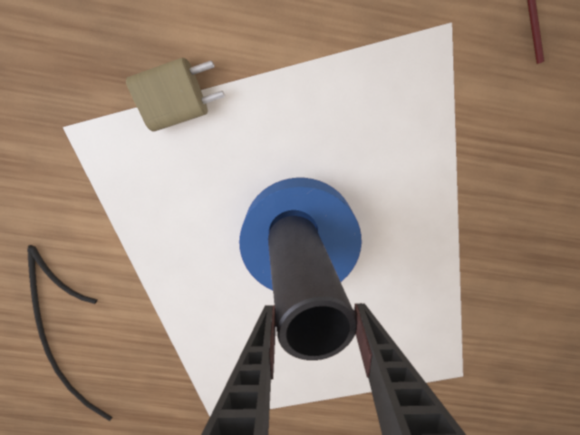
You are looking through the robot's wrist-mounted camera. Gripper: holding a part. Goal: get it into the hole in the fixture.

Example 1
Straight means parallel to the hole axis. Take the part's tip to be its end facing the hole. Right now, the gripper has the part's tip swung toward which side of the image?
Left

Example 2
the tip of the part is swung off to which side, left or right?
left

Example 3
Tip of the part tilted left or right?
Left
